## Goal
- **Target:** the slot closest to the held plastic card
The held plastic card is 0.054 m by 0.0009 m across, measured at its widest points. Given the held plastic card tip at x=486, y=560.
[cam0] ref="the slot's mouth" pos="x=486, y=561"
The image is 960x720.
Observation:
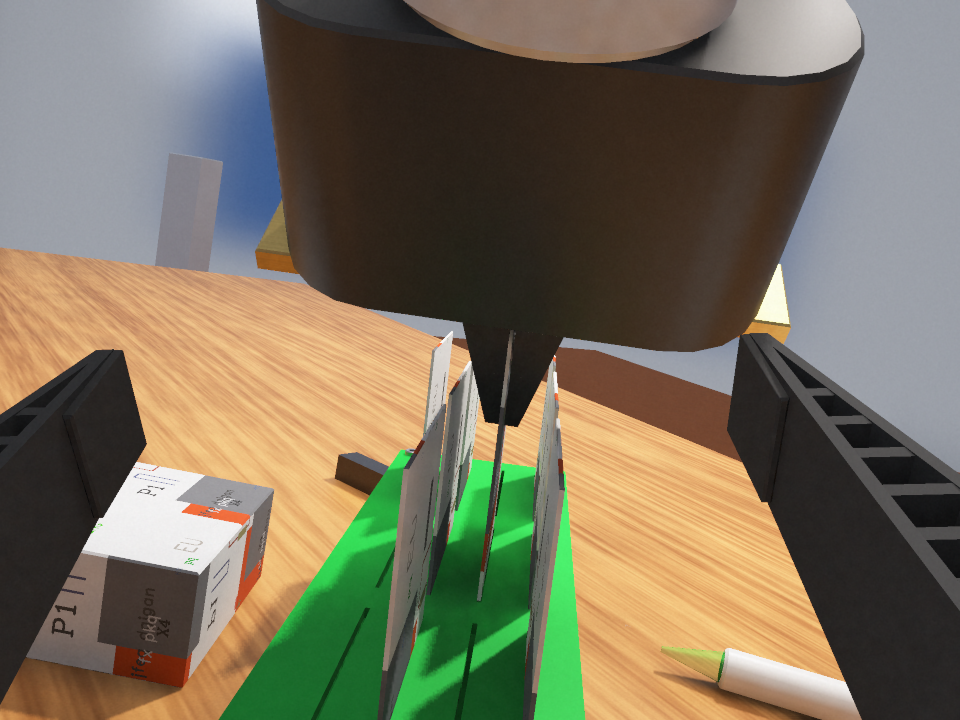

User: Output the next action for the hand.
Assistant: It's lined up and straight, so slide it straight in.
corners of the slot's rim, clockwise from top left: x=490, y=529, x=494, y=529, x=481, y=600, x=476, y=600
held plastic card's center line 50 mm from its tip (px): x=507, y=386
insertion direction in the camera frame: [-0.11, 0.98, 0.16]
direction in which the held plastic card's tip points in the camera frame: [-0.11, 0.98, 0.16]
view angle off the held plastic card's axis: 68°
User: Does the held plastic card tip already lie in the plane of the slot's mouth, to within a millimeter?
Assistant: yes
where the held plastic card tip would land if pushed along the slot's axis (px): x=486, y=561
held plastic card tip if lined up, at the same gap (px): x=486, y=560
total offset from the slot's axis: 0.1 mm
